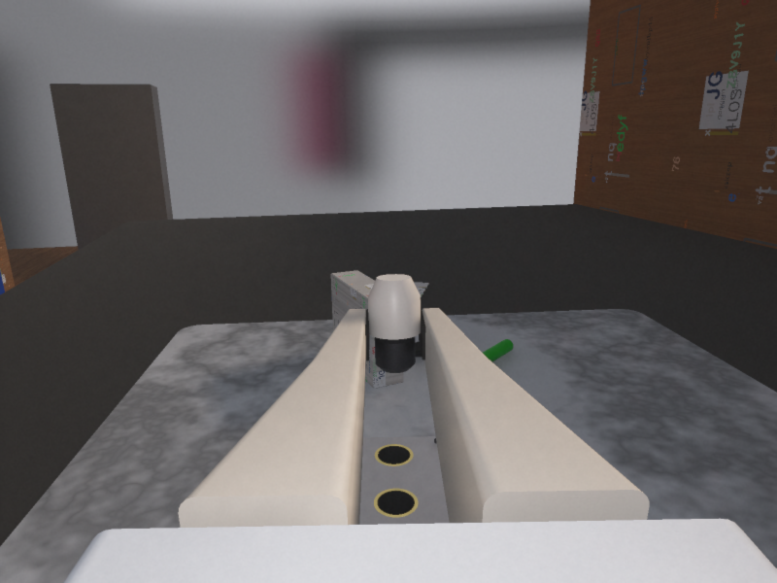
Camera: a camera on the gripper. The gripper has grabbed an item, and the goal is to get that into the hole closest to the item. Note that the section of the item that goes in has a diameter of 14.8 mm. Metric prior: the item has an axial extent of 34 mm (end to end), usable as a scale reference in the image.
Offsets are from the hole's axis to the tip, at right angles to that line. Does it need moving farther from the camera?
Yes.
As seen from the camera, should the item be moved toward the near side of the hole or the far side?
far
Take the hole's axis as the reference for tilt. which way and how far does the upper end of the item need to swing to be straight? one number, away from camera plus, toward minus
-4°
